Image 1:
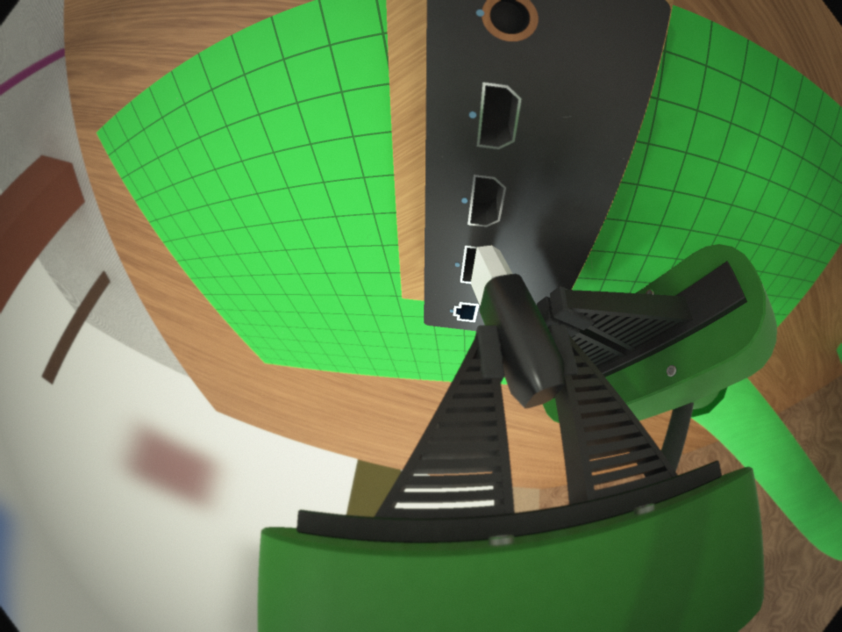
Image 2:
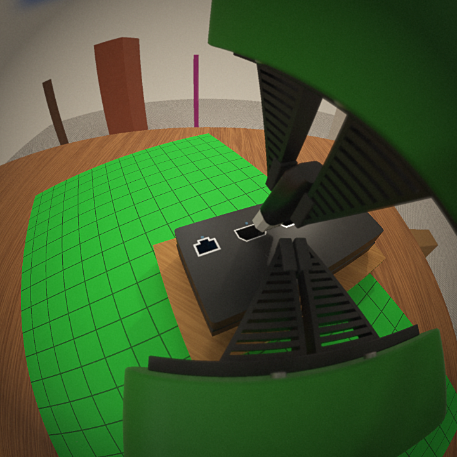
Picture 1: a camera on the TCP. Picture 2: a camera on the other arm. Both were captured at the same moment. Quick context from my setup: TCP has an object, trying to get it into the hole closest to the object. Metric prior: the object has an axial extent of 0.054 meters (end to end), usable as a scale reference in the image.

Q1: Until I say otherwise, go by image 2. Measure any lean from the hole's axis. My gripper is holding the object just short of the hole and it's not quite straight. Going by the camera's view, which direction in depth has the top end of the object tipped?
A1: Toward the camera

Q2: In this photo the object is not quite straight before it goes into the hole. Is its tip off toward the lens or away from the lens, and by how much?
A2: Away from the lens, 15.5°

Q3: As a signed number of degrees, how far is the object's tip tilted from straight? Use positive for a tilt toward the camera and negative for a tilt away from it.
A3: -15.5°

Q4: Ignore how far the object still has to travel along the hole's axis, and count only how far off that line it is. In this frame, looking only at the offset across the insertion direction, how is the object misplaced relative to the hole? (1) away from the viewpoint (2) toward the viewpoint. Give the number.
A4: 1

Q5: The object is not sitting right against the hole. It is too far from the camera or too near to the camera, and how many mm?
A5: Too far from the camera, by 4.1 mm.

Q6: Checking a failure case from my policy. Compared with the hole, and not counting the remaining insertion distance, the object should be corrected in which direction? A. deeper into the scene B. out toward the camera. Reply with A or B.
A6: B

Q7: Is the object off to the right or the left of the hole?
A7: It's off to the right.

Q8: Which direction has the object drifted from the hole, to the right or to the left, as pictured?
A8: It has drifted to the right.

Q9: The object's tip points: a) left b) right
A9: a

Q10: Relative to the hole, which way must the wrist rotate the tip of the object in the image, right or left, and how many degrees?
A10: Right, 13.1 degrees
